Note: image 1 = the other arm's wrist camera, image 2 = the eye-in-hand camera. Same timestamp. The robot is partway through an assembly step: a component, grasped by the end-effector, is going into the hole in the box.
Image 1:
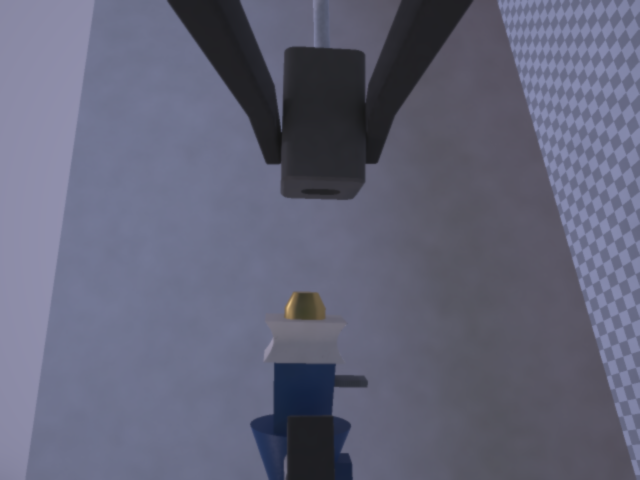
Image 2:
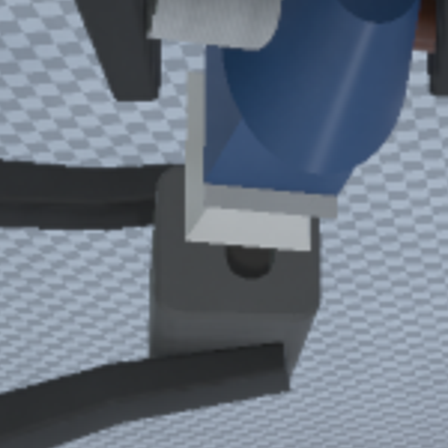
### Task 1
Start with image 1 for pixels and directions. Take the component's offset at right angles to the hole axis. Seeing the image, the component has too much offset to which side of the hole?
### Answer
The left

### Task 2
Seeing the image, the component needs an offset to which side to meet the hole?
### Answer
The right

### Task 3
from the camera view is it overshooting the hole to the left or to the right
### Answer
to the left

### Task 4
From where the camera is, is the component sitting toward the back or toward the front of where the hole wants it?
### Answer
front

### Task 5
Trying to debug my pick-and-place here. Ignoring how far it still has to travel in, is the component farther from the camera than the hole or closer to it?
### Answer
Closer

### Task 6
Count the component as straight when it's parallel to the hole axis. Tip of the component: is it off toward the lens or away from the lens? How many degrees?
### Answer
Toward the lens, 9°

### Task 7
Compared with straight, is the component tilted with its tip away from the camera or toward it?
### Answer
It's tilted with its tip toward the camera.

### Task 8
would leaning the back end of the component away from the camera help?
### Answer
no
